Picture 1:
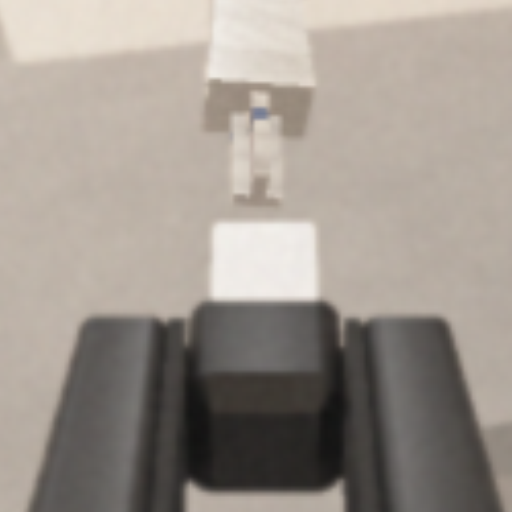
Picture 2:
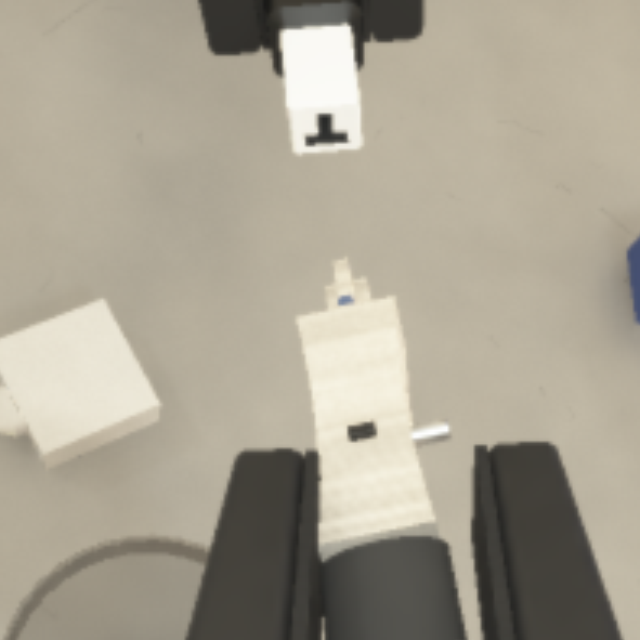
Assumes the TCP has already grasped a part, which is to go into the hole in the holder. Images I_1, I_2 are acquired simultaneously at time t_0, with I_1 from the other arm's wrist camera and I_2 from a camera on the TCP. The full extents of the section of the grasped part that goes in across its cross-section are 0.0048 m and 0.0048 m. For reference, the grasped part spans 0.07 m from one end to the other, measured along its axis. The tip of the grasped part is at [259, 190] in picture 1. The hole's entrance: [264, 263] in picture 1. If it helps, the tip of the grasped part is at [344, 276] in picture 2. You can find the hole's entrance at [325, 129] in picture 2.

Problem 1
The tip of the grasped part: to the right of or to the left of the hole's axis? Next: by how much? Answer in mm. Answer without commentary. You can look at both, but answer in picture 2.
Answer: 0.4 mm right
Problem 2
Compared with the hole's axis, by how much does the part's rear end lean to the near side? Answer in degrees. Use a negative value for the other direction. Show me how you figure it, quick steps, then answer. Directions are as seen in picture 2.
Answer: If it were straight, the part would be seen about 56° from end-on
It's seen about 36° from end-on
Its rear end leans 56 - 36 = 20° to the near side, so its tip points to the far side
Final answer: +20
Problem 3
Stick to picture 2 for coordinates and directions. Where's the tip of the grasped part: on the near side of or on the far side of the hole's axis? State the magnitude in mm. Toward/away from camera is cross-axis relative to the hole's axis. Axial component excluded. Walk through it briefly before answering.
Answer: Picture 2: tip at [344, 276], hole at [325, 129]
Picture 1: tip at [259, 190], hole at [264, 263]
Let g be the gap along the axis, d the offset away from picture 2's camera, and s the offset to the right in picture 2
s ≈ 0.4 mm
In picture 2 it looks 15.9 mm out along the axis: 0.75 g + 0.66 d = 15.9
In picture 1 it looks 6.8 mm out along the axis: 0.55 g - 0.84 d + 0.01 s = 6.8
Solving: g = 18.0 mm, d = 3.7 mm
Final answer: 3.7 mm to the far side
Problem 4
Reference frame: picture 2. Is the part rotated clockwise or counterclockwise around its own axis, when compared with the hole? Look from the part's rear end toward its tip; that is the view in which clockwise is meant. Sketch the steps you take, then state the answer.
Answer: Across its tip, its midline runs from [323, 281] to [365, 272]
Matched to the hole, that would run from [323, 278] to [365, 274]
So it's rolled about 7° counterclockwise
Final answer: counterclockwise
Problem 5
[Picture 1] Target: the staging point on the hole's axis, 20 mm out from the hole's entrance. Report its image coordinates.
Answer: [263, 146]
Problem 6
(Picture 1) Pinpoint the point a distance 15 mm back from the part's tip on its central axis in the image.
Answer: [256, 74]
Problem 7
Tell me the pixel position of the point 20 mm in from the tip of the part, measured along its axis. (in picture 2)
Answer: [360, 393]
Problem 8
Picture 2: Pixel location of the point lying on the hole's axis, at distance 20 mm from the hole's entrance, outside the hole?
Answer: [340, 273]
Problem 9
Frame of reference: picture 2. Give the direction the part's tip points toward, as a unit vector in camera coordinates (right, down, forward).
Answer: [-0.12, -0.74, 0.66]
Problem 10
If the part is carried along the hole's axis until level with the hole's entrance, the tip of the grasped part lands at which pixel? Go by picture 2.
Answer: [331, 150]
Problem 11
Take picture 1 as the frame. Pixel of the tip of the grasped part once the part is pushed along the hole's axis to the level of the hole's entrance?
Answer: [259, 299]
